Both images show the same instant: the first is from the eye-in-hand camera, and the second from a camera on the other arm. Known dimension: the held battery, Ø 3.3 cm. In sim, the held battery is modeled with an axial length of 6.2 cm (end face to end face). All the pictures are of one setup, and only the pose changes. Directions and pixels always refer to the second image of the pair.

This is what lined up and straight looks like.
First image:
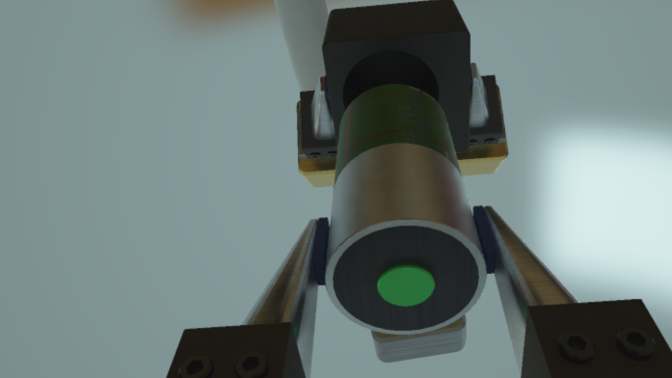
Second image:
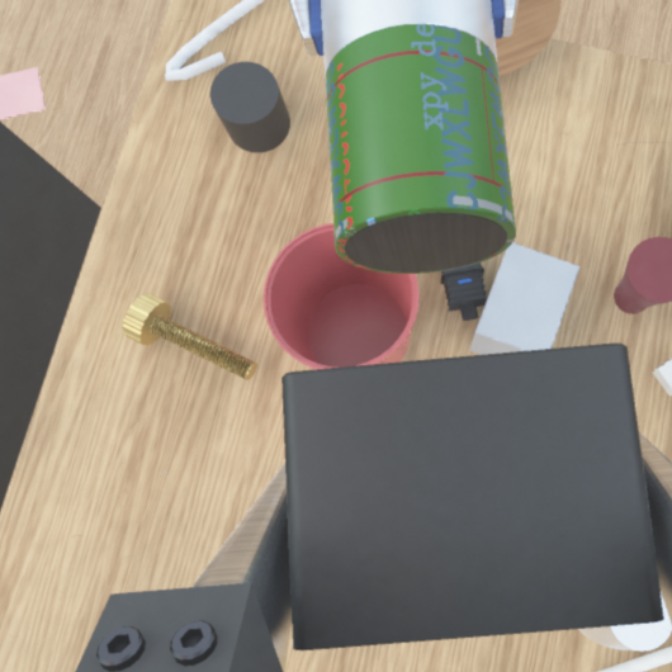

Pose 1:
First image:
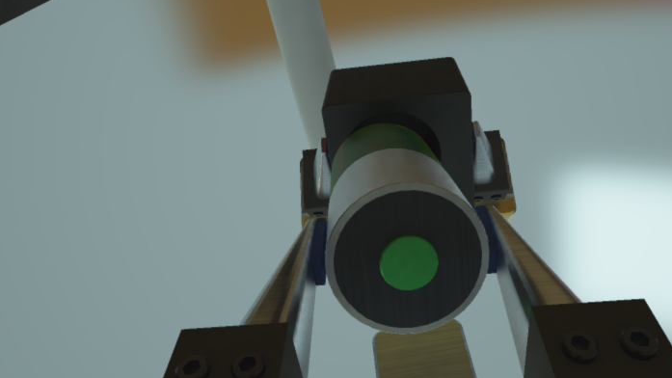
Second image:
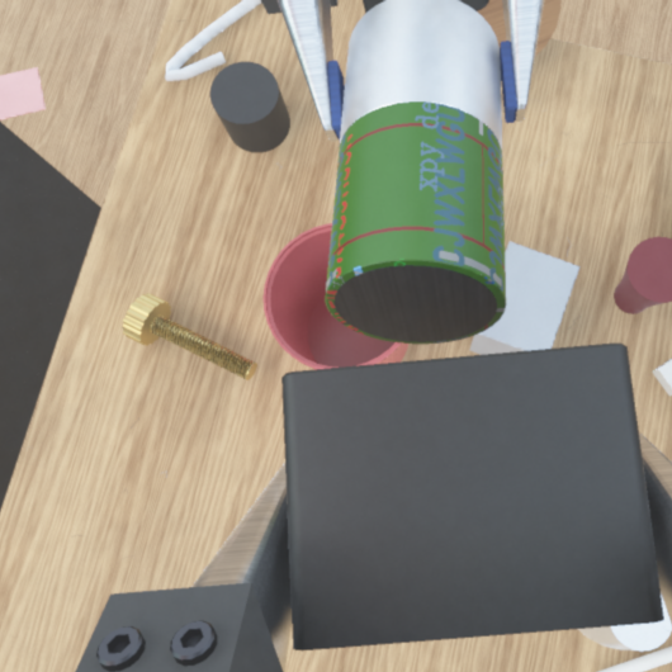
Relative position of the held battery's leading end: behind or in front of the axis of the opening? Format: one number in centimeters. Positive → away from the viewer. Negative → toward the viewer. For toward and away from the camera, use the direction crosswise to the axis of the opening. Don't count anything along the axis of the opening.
0.2
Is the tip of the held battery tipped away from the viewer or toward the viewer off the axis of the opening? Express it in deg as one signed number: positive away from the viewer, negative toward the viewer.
-13
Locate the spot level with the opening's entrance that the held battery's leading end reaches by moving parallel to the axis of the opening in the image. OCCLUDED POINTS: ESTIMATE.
(422, 388)
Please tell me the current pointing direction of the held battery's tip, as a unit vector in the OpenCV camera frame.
[-0.02, 0.92, -0.39]

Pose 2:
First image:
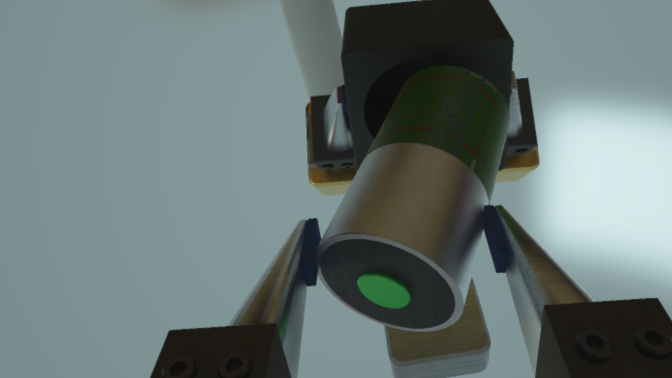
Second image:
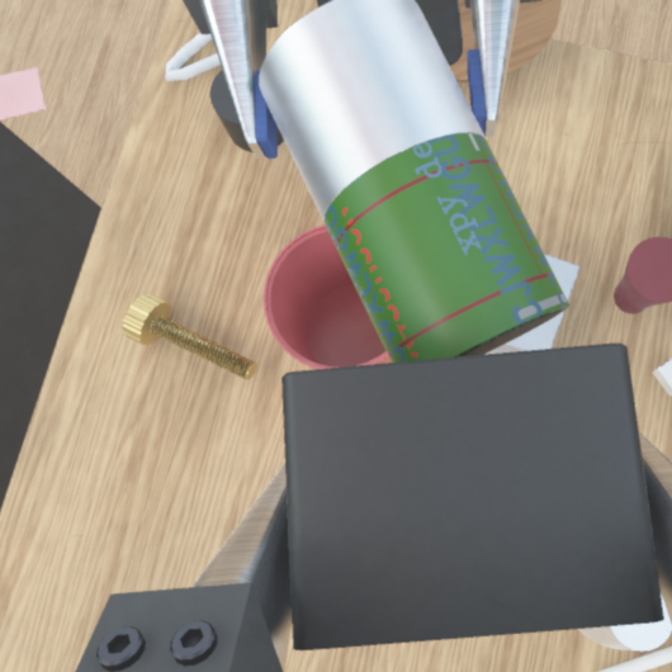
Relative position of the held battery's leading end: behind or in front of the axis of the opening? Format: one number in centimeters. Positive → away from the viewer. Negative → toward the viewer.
0.2
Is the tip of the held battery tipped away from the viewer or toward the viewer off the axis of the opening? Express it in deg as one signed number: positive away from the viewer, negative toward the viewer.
7
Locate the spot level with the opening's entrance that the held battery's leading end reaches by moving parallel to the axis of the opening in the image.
(490, 381)
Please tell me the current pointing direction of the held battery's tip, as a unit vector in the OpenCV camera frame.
[0.44, 0.90, -0.07]
